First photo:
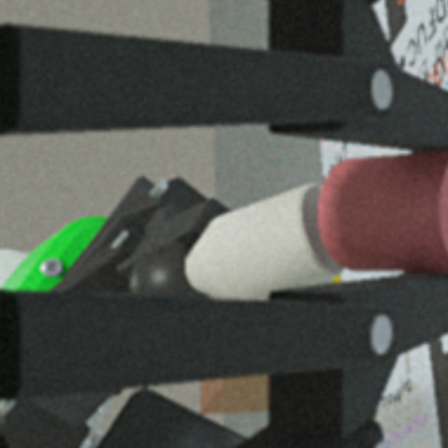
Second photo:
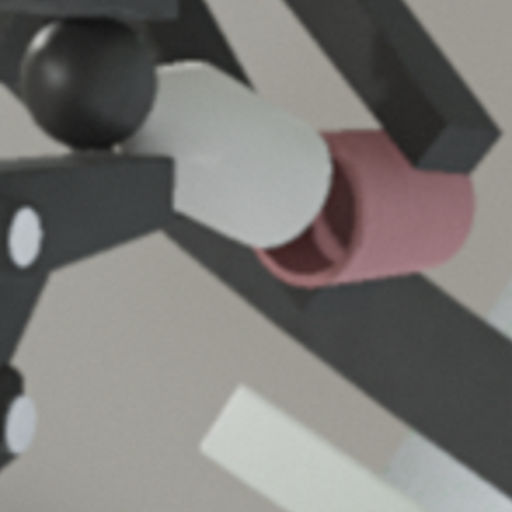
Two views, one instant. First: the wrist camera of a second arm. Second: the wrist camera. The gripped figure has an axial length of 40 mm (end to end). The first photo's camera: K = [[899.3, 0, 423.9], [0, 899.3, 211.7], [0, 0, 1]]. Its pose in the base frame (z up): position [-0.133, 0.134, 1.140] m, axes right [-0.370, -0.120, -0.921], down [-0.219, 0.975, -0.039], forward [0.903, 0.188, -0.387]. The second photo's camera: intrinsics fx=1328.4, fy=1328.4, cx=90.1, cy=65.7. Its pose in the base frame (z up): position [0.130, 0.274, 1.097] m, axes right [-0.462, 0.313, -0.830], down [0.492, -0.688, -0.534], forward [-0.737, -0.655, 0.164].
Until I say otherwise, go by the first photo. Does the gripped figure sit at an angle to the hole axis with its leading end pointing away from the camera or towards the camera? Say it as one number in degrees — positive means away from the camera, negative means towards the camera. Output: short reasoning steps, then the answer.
Leading end at [326, 228]
30 mm back along its center line: [186, 276]
If it were straight, that would be at [208, 230]
The difference has a component of 29.9 px towards the camera
At about 4.33 px/mm, that's 29.9 / 4.33 = 6.9 mm
Its rear end leans asin(6.9 / 30) = 13° that way, so its leading end points away from the camera
So: 13
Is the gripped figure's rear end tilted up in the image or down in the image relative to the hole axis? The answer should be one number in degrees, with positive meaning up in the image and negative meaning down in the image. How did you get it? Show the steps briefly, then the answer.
Leading end at [326, 228]
30 mm back along its center line: [186, 276]
If it were straight, that would be at [208, 230]
The difference has a component of 44.2 px down in the image
At about 5.43 px/mm, that's 44.2 / 5.43 = 8.1 mm
Its rear end leans asin(8.1 / 30) = 16° that way, so its leading end points up in the image
So: -16
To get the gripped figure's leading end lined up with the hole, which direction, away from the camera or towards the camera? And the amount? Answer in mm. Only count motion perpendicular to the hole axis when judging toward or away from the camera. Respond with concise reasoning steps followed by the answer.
The first photo: leading end at [326, 228], hole at [355, 214]
The second photo: leading end at [276, 183], hole at [300, 208]
Let g be the gap along the axis, d the offset away from the first photo's camera, and s the offset downward in the first photo
s ≈ 2.3 mm
In the first photo it looks 4.9 mm out along the axis: 0.76 g - 0.65 d + 0.01 s = 4.9
In the second photo it looks -3.2 mm across the axis (down is positive): 0.76 d - 0.65 s = -3.2
Solving: g = 4.5 mm, d = -2.2 mm
So: Away, 2.2 mm
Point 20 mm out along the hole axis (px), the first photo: [271, 216]
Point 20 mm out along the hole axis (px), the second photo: [189, 217]
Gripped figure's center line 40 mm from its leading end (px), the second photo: [44, 57]
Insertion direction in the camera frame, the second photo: [0.73, 0.02, 0.68]
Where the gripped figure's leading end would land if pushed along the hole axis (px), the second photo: [300, 182]
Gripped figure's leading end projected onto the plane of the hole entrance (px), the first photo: [347, 228]
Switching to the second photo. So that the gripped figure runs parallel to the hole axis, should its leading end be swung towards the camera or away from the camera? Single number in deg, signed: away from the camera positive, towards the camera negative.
-3
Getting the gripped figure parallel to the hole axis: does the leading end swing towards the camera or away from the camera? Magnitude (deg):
Towards, 3°
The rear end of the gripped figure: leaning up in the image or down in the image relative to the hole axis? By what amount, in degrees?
Up, 21°
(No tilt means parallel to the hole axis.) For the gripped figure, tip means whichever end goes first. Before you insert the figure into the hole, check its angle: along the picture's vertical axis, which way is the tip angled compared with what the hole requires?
Down
